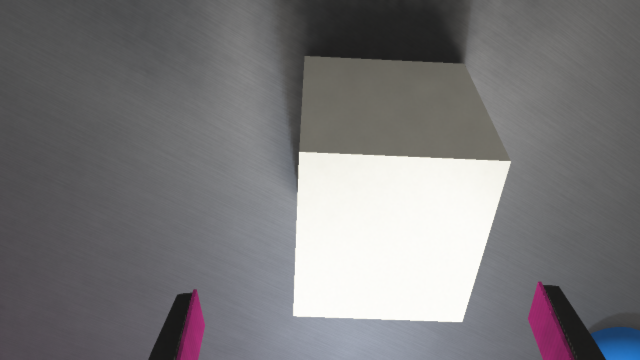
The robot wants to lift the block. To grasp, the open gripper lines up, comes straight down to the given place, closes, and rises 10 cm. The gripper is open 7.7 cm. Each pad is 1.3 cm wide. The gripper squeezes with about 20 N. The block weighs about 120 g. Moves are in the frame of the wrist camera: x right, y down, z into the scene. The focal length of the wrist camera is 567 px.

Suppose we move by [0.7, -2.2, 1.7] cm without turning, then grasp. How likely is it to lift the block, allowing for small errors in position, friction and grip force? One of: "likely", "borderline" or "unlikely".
likely

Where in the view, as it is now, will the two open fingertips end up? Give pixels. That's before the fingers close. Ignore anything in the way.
[243, 211] and [535, 204]

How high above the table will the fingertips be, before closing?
4.2 cm
